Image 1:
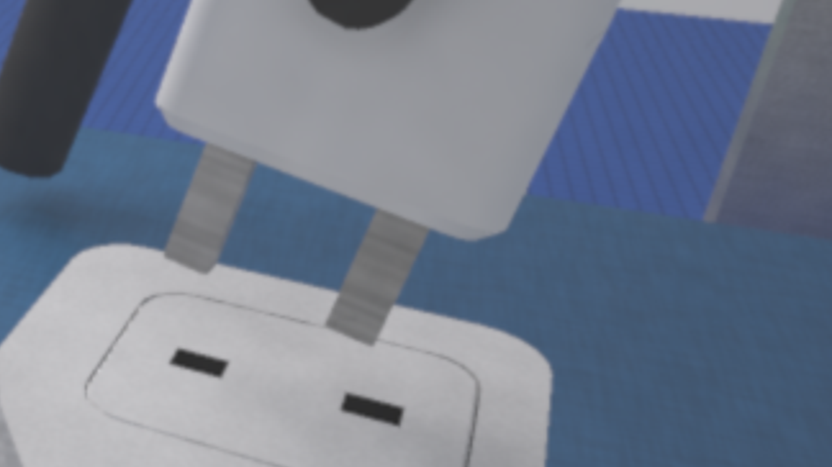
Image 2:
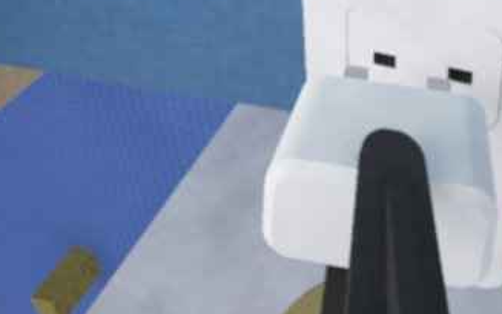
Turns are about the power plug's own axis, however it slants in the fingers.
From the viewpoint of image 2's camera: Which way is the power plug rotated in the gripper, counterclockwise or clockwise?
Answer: counterclockwise
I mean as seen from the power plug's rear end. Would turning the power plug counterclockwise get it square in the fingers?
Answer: no
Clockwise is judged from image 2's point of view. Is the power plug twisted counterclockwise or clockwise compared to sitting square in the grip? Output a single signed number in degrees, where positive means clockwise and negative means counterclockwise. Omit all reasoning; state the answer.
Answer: -10
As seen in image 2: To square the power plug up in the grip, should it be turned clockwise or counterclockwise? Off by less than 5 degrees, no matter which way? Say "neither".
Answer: clockwise
